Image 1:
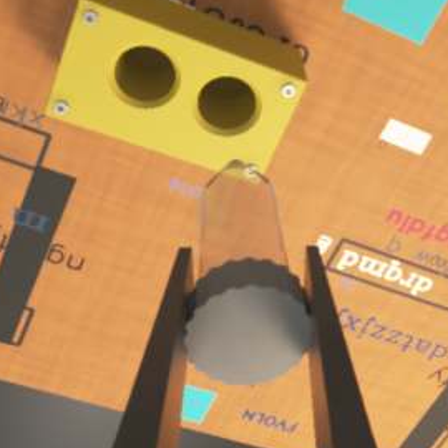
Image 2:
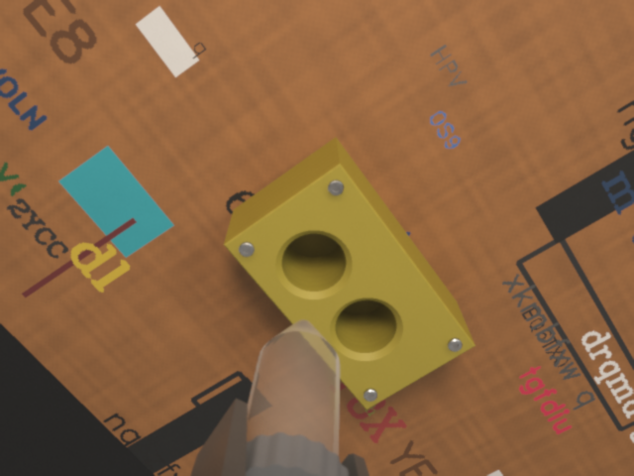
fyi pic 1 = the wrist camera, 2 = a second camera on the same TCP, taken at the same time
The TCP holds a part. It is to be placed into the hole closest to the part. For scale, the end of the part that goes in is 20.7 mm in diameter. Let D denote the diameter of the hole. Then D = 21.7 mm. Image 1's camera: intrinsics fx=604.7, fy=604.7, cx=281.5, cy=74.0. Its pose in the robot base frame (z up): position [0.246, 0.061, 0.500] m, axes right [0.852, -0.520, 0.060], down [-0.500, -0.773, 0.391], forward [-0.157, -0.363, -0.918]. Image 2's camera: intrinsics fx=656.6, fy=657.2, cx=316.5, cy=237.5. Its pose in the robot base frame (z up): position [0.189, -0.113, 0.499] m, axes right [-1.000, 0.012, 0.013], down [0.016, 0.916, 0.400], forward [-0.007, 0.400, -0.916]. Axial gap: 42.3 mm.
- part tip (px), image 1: (235, 166)
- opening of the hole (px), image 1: (226, 105)
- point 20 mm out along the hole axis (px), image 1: (225, 131)
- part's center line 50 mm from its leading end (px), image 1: (244, 280)
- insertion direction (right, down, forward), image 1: [-0.06, -0.39, 0.92]
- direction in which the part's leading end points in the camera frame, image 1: [-0.11, -0.37, 0.92]
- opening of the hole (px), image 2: (314, 265)
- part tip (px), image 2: (303, 328)
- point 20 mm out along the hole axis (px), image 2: (314, 294)
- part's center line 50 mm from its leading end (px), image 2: (288, 455)
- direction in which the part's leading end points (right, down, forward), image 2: [0.04, -0.40, 0.92]
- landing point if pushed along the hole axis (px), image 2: (304, 261)
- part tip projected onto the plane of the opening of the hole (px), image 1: (236, 104)
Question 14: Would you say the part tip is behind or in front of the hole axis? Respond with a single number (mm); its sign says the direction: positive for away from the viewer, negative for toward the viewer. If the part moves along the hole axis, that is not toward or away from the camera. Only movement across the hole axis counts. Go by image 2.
-1.7
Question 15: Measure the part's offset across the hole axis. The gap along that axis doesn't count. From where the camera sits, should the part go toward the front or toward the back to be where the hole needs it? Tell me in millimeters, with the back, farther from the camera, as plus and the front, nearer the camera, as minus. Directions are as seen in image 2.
+1.7 mm
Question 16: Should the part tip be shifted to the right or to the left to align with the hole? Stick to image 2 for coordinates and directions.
right
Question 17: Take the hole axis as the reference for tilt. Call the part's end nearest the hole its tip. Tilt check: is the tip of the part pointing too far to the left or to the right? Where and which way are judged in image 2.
right
